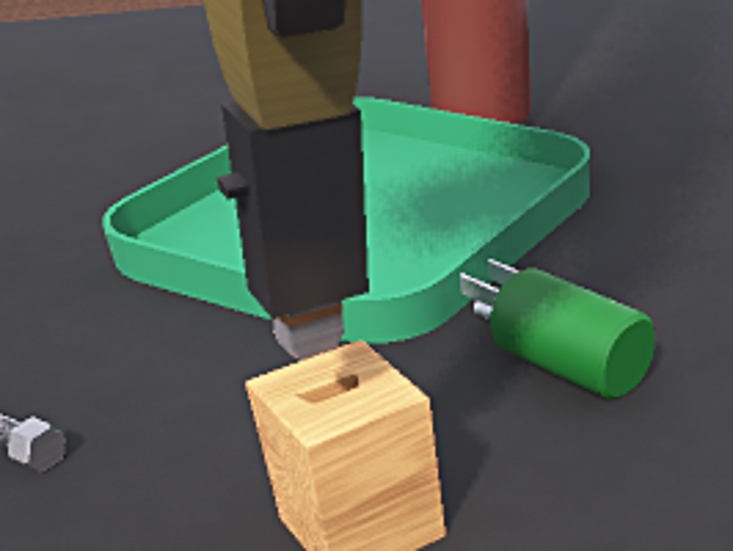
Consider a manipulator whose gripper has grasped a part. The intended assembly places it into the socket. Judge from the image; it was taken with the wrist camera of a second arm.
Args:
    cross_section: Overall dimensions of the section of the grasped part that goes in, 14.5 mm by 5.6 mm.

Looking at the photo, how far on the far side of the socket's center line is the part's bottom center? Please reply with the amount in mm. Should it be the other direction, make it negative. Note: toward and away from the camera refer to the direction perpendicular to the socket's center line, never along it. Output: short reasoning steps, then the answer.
Bottom at [314, 350], socket at [331, 387]
Gap along the axis ≈ 17.8 mm
Pushed straight in, it lands at [328, 419]
Its miss has a component of 30.2 px toward the camera
Scale that way ≈ 2.45 px/mm
Offset = 30.2 / 2.45 = 12.3 mm
So: -12.3

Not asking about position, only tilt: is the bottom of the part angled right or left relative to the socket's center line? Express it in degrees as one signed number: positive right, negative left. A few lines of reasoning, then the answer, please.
Bottom at [314, 350]
50 mm back along its center line: [293, 118]
If it were straight, that would be at [266, 109]
The difference has a component of 24.7 px right
At about 5.73 px/mm, that's 24.7 / 5.73 = 4.3 mm
Its tail end leans asin(4.3 / 50) = 5° that way, so its bottom points left
So: -5

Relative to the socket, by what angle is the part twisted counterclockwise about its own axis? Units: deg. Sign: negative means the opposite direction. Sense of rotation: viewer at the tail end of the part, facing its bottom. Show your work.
Across its bottom, its midline runs from [292, 356] to [335, 343]
Matched to the socket, that would run from [292, 357] to [335, 343]
So it's rolled about 1° clockwise
So: -1

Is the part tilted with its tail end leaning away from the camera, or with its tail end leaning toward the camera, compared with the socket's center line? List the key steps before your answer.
If it were straight, the part would be seen about 59° from end-on
It's seen about 54° from end-on
Its tail end leans 59 - 54 = 5° toward the camera, so its bottom points away from the camera
So: Toward

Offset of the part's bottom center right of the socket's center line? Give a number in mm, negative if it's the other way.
-2.1

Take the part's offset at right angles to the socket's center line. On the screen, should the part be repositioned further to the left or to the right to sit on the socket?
It should be repositioned further to the right.
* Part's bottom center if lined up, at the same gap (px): [318, 320]
